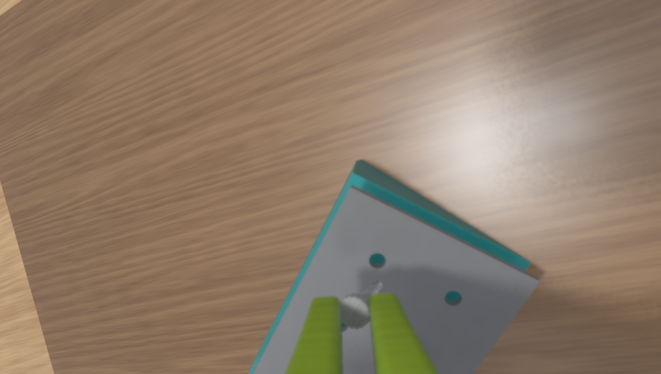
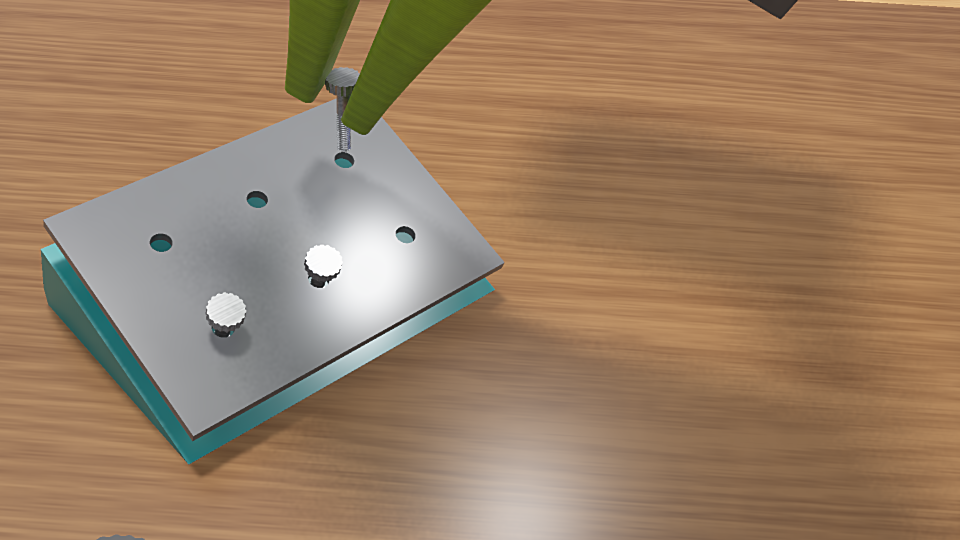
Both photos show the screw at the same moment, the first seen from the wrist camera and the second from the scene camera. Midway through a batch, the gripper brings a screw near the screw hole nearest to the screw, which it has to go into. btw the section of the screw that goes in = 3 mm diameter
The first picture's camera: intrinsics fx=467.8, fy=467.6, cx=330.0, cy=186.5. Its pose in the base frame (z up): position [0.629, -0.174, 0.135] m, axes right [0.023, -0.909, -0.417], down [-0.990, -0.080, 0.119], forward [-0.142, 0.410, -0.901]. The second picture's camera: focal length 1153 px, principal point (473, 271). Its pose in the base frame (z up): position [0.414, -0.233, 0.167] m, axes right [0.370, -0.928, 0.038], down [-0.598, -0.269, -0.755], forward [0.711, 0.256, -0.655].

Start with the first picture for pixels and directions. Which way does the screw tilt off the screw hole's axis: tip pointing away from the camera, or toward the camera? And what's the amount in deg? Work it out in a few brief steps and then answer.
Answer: Tip at (377, 286)
10 mm back along its center line: (364, 301)
If it were straight, that would be at (375, 308)
The difference has a component of 5.4 px toward the camera
At about 3.93 px/mm, that's 5.4 / 3.93 = 1.4 mm
Its rear end leans asin(1.4 / 10) = 8° that way, so its tip points away from the camera
Final answer: away, 8°

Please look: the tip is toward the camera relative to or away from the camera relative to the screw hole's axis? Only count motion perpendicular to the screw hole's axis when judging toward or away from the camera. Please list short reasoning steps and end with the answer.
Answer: The first picture: tip at (377, 286), screw hole at (377, 260)
The second picture: tip at (344, 147), screw hole at (344, 160)
Let g be the gap along the axis, d the offset away from the first picture's camera, and s the offset to the right in the first picture
s ≈ 0.3 mm
In the first picture it looks 6.3 mm out along the axis: 0.43 g + 0.9 d = 6.3
In the second picture it looks 2.4 mm out along the axis: 0.64 g - 0.73 d - 0.24 s = 2.4
Solving: g = 7.7 mm, d = 3.3 mm
Final answer: away

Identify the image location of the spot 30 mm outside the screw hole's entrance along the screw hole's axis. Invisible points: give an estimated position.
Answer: (373, 327)

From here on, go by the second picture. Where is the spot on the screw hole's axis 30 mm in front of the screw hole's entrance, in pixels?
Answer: (370, 64)

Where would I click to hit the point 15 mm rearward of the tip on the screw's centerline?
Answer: (343, 86)

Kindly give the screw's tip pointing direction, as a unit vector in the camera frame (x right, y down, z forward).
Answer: [-0.07, 0.74, 0.67]

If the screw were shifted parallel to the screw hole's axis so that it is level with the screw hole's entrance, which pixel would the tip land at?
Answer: (337, 170)

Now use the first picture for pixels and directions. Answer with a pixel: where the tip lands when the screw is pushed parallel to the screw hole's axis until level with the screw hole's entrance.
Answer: (377, 272)

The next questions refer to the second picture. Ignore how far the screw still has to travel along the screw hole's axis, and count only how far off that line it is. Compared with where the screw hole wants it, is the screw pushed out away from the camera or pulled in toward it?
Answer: Pulled in

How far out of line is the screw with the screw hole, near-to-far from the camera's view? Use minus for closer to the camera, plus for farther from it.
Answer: -3.2 mm
